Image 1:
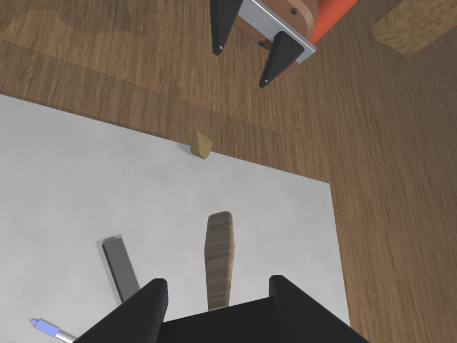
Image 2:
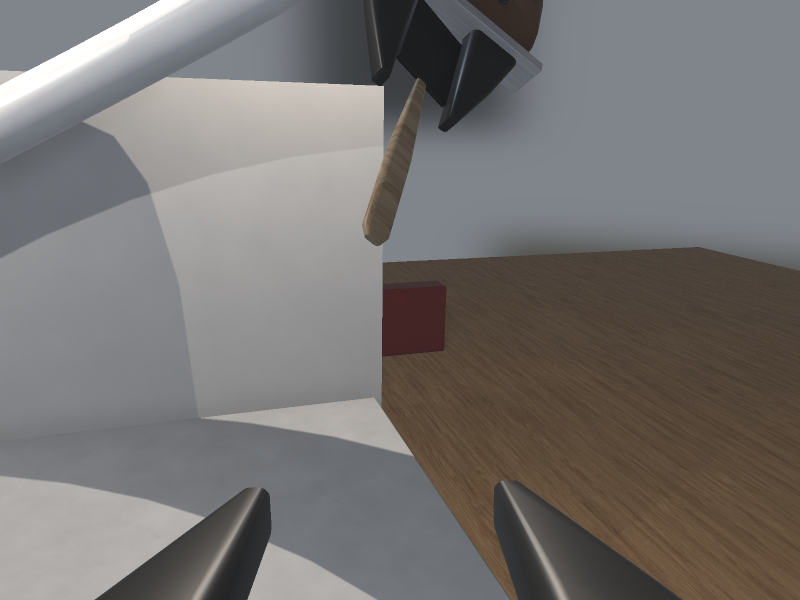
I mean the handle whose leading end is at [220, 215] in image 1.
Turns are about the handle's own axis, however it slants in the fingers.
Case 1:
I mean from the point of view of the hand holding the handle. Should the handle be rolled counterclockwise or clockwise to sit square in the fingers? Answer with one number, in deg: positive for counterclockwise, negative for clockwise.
-12.9
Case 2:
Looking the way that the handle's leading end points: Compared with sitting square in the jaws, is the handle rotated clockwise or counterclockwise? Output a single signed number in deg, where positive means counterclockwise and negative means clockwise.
12.9
